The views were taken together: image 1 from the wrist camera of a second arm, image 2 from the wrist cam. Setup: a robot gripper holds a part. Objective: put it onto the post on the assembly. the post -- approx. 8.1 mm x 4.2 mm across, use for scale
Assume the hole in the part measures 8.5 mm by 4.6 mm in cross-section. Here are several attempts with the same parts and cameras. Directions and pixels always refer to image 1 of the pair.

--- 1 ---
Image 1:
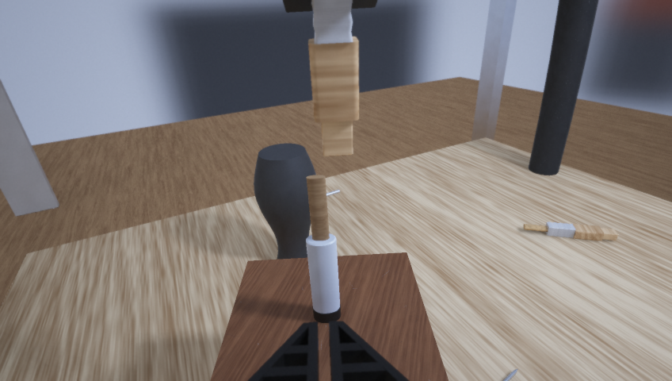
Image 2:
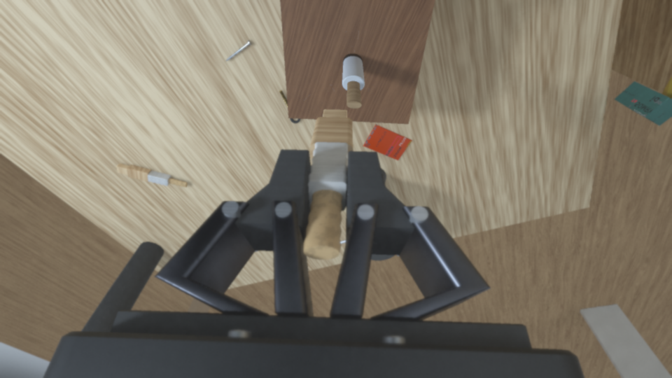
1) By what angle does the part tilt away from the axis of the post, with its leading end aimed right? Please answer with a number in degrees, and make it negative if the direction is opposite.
0
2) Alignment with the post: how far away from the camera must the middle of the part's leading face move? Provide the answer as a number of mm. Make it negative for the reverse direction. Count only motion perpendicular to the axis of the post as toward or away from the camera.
-2.6
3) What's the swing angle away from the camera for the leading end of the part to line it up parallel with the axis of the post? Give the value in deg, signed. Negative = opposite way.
-4
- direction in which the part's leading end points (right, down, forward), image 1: [0.04, 0.85, 0.53]

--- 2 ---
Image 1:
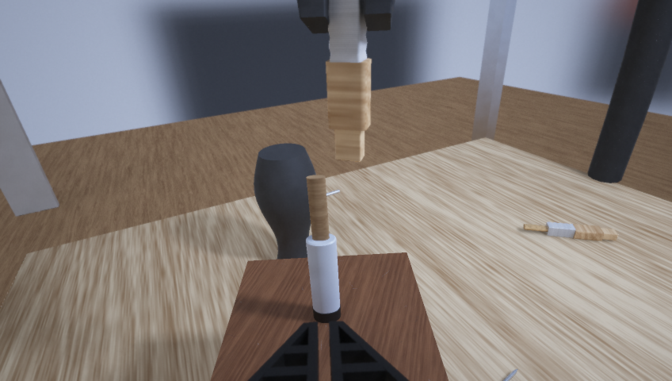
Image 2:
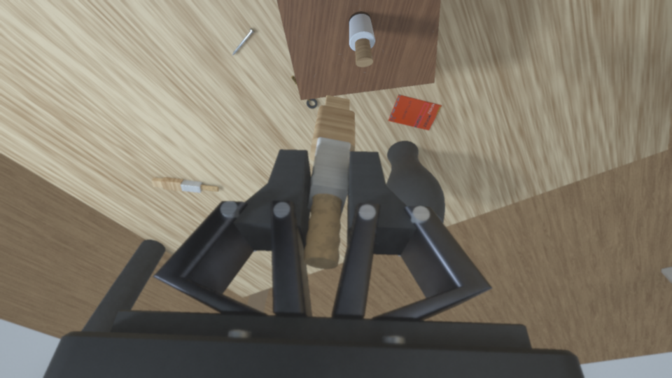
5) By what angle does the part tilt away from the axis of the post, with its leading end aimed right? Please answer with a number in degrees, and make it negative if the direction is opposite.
-1
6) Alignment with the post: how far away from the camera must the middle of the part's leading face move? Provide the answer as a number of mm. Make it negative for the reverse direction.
-18.8
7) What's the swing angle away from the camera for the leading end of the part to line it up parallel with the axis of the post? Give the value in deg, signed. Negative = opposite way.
0
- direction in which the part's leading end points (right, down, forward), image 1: [0.03, 0.89, 0.46]
